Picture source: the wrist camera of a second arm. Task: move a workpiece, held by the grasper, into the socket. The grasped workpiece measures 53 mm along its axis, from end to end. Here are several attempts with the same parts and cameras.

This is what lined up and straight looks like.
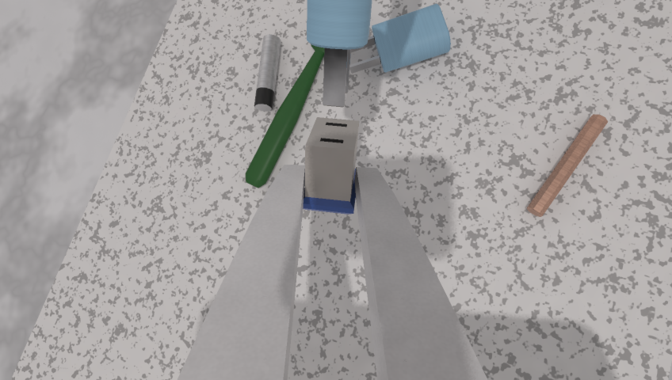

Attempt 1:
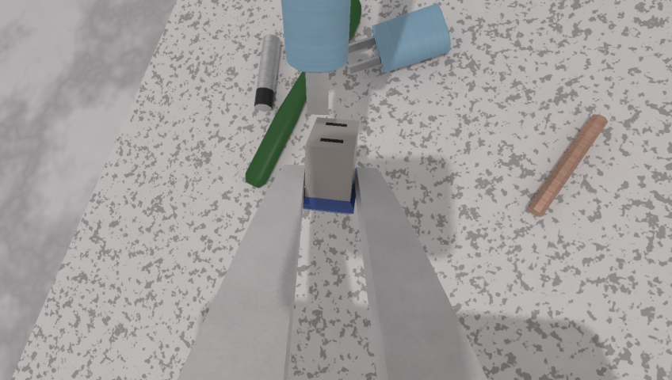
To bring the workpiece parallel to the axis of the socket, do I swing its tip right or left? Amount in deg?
Left, 2°
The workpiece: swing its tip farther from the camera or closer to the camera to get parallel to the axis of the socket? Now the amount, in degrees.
Closer, 16°
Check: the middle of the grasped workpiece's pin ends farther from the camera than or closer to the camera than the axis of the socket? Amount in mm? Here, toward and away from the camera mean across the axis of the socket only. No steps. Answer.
Farther, 0.3 mm
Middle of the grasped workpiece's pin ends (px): (318,101)

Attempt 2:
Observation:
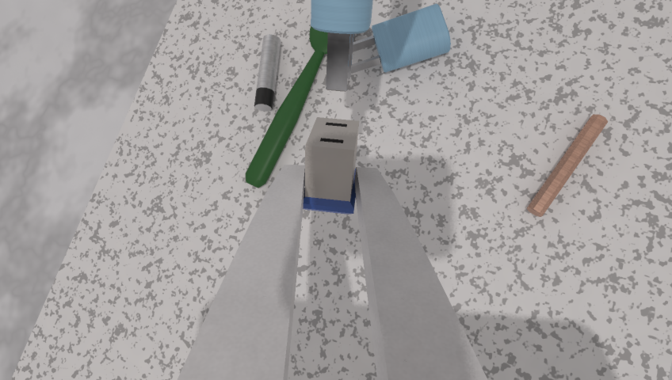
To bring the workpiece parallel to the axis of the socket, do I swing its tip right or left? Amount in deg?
0°
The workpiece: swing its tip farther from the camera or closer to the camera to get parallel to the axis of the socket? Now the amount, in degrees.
0°
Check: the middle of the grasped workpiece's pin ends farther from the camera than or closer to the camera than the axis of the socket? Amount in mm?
Farther, 6.3 mm
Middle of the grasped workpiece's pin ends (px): (338,84)

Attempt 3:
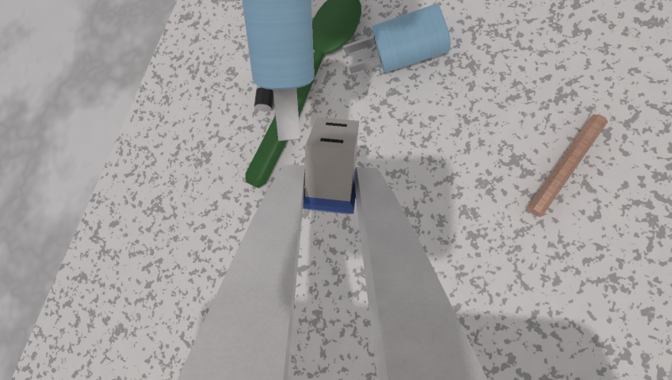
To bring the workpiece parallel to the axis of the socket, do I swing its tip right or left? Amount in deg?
Left, 3°
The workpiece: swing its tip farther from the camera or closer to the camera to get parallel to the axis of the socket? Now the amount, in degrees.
Closer, 3°
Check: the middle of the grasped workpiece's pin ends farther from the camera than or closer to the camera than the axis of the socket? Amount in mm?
Closer, 4.8 mm
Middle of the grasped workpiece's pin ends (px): (287,129)

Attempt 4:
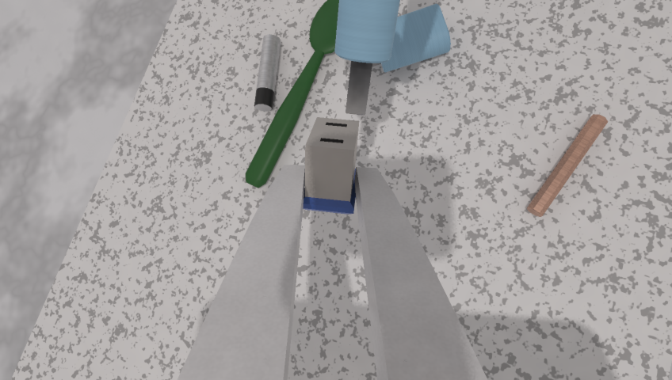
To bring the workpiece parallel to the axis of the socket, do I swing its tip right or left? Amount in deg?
Right, 2°
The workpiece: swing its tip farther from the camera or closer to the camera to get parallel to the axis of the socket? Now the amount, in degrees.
0°
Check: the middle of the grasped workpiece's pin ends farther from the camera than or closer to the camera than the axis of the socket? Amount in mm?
Farther, 6.9 mm
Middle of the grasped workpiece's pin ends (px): (355,106)

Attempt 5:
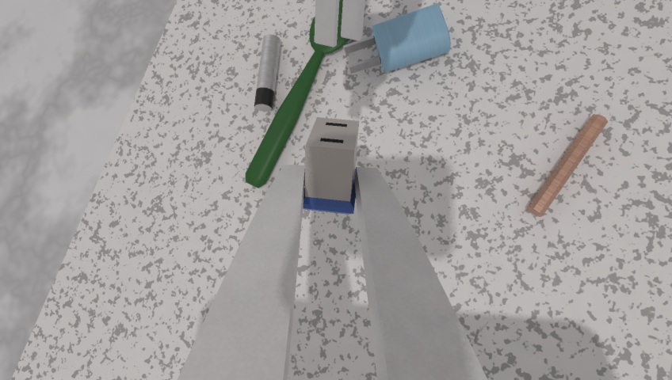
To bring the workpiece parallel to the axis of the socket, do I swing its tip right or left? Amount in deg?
Right, 1°
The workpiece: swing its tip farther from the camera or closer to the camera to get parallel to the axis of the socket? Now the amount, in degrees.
Farther, 1°
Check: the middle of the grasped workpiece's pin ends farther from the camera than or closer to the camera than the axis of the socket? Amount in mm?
Closer, 2.6 mm
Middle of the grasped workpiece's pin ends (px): (338,41)

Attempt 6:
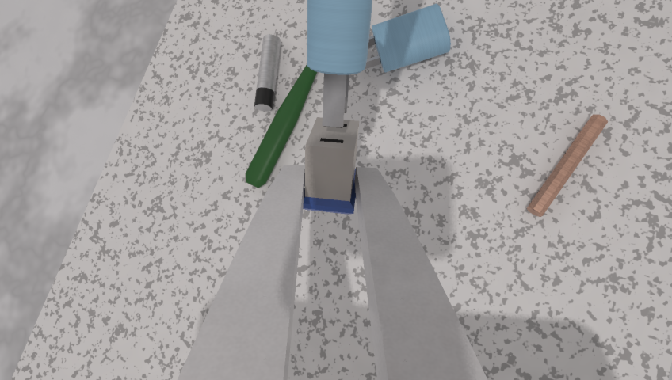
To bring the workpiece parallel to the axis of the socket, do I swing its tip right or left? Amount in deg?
0°
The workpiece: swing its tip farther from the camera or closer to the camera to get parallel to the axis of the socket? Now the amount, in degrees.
0°
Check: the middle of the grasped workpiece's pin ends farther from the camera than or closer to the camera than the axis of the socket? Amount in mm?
0.0 mm
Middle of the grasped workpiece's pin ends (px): (335,119)

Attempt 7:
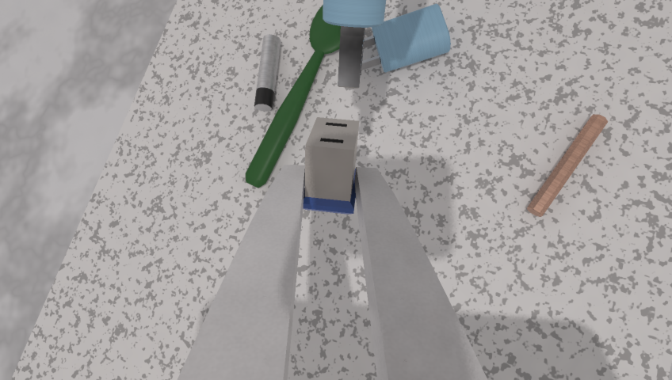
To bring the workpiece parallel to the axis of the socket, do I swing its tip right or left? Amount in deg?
0°
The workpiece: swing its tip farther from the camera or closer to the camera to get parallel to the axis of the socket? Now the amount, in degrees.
0°
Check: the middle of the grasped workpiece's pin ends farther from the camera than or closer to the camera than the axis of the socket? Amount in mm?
Farther, 2.5 mm
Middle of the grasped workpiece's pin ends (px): (349,80)
